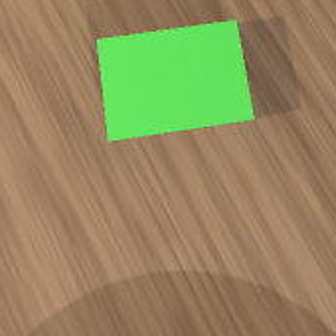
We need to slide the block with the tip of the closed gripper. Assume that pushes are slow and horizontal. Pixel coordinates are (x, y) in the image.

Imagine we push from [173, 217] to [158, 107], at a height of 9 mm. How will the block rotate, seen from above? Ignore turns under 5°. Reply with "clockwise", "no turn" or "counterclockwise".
clockwise
